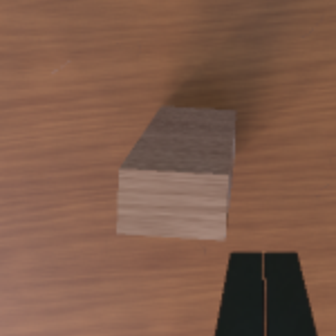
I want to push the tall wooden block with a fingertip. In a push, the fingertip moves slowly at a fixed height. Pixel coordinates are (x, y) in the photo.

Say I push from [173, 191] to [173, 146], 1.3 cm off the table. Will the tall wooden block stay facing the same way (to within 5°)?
No.
